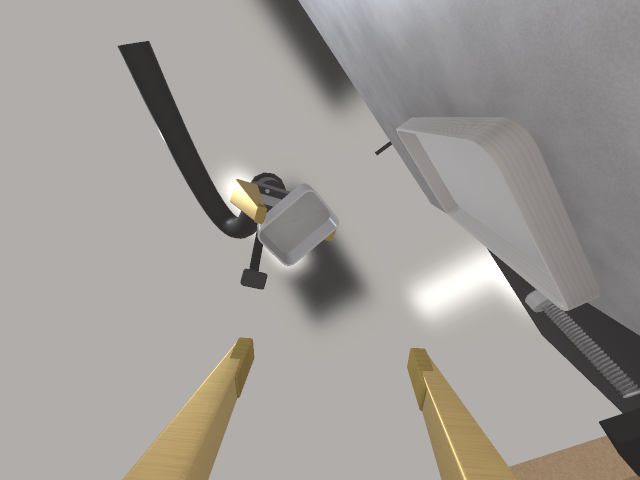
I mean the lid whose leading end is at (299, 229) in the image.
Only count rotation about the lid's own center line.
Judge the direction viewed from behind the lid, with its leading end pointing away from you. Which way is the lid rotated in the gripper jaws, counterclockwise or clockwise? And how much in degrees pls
counterclockwise, 32°
